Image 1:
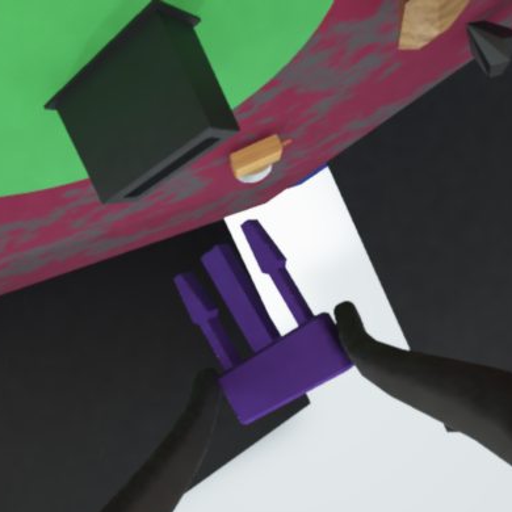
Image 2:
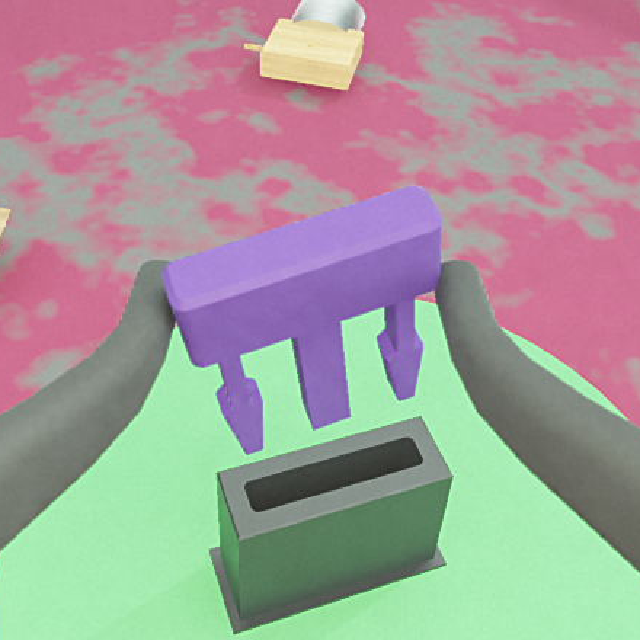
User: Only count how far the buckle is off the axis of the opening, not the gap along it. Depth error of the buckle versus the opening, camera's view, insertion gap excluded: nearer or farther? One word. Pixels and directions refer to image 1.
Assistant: nearer

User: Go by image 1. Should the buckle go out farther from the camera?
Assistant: Yes

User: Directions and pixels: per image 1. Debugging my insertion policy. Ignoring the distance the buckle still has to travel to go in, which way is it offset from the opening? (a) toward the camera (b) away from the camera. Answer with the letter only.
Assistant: a

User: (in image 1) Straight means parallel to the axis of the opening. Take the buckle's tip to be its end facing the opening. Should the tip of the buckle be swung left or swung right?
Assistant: It should be swung right.

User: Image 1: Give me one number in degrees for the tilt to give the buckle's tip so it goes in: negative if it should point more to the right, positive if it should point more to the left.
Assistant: -4.6°

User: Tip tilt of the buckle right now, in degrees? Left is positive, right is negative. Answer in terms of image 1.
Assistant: +4.6°

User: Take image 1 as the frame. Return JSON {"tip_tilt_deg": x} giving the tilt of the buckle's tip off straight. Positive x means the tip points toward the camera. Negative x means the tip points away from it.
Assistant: {"tip_tilt_deg": -9.7}

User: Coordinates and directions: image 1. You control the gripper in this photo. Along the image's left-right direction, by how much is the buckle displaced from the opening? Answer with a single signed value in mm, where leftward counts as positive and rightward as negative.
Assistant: -1.5 mm
